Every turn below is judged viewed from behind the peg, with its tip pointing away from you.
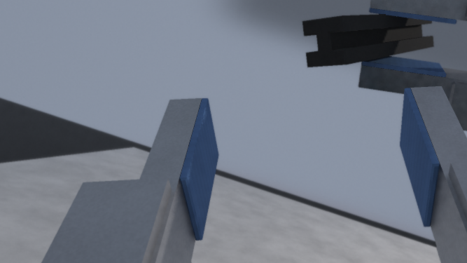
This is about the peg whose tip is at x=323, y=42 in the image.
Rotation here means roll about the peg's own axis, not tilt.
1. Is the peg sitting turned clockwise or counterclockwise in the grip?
Clockwise
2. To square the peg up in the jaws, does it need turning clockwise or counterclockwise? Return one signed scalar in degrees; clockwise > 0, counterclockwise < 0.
-15.8
